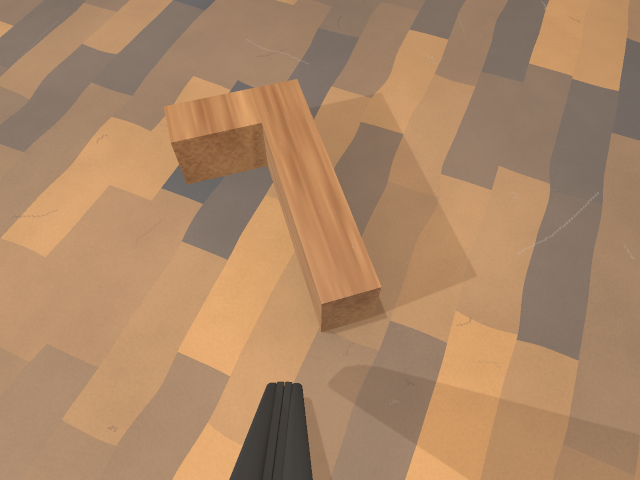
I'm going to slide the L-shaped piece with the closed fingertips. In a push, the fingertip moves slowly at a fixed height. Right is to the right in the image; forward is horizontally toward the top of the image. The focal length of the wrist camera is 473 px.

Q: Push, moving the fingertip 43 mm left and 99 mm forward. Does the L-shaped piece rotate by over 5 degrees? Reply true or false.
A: true

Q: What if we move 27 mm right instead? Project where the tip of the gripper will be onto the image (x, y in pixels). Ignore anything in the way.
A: (375, 389)
